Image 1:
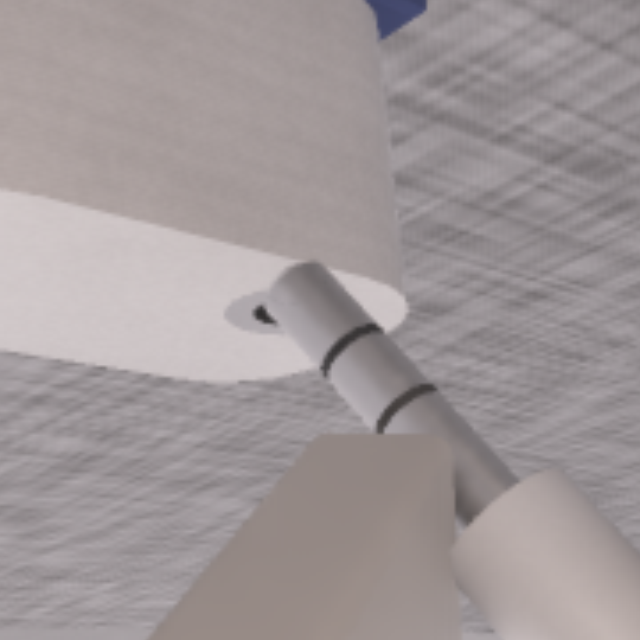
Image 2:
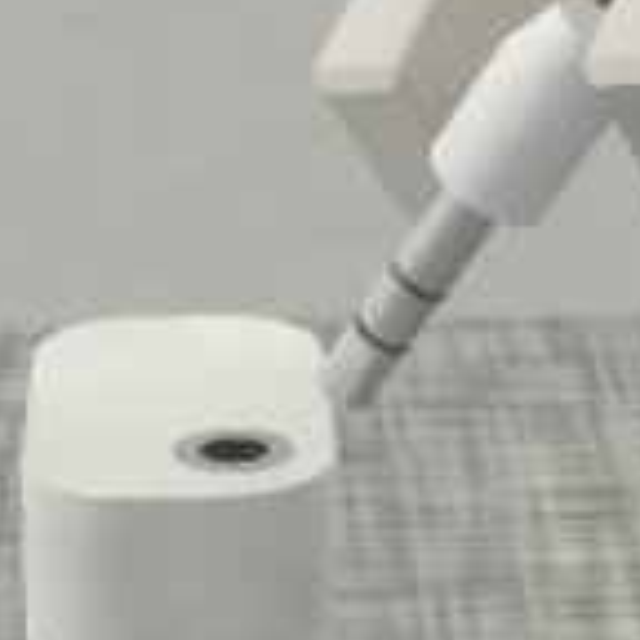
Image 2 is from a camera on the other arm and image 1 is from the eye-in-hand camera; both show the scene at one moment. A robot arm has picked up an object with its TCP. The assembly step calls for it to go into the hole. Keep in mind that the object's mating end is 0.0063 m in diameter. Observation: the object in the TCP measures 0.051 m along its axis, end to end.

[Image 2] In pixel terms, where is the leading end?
(338, 393)

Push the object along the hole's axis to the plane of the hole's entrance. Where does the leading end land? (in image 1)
(287, 254)

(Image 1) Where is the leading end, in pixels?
(289, 281)

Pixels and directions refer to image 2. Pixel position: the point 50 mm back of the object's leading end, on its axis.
(593, 29)

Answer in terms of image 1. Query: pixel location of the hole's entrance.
(291, 311)

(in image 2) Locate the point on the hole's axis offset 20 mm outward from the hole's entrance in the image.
(232, 259)

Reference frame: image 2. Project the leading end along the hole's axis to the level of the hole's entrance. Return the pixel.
(338, 418)

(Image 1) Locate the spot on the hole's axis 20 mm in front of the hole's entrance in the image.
(308, 510)

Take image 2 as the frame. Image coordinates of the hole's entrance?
(234, 450)

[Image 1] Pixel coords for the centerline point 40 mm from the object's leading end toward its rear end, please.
(585, 610)

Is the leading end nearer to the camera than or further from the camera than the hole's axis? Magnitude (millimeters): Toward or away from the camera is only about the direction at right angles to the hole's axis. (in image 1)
nearer, 14 mm

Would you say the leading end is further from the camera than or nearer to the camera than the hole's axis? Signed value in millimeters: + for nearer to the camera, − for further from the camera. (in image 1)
14

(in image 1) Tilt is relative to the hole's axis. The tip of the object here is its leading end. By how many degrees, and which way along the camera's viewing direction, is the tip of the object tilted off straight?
13° away from the camera

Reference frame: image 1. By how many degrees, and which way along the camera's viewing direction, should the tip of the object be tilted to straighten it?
13° toward the camera

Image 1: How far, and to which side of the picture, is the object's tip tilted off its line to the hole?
31° to the left

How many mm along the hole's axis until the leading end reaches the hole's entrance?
3 mm
